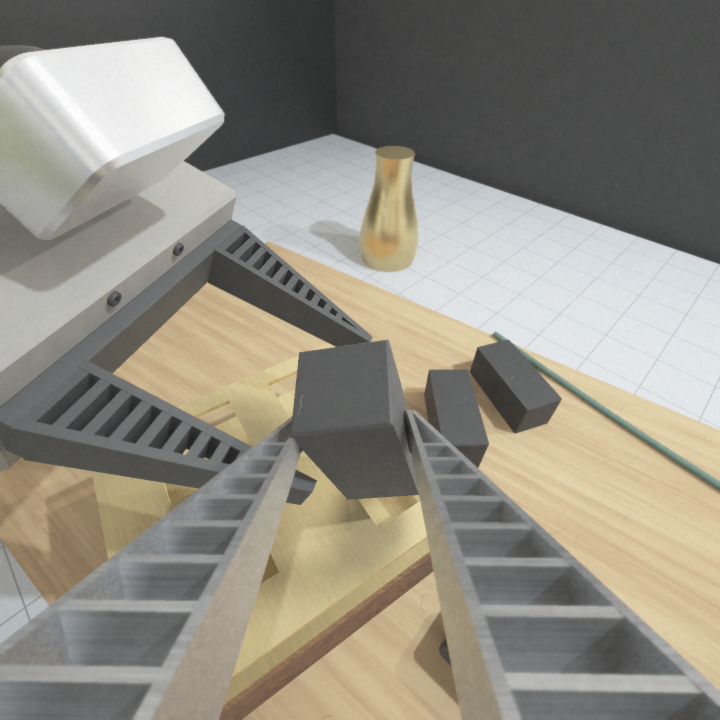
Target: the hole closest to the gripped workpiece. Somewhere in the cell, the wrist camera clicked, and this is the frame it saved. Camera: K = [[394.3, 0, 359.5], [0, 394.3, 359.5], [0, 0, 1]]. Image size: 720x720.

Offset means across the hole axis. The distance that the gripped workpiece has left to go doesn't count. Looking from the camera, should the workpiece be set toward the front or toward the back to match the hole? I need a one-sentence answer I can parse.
It should be set toward the back.
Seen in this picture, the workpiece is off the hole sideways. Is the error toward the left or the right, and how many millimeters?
Toward the left, 2.9 mm
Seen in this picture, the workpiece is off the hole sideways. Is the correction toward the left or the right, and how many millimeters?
Toward the right, 2.9 mm
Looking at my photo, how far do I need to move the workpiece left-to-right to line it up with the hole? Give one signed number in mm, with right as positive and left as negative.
+2.9 mm
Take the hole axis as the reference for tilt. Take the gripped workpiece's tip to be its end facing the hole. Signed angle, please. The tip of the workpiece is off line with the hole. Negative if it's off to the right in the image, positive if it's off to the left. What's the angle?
-12°
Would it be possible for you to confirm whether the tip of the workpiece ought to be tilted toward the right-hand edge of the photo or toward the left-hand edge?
It ought to be tilted toward the left-hand edge.
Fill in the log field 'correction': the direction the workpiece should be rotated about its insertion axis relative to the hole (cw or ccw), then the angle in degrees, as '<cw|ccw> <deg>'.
ccw 34
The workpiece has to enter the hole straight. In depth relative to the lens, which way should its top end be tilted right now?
Away from the lens
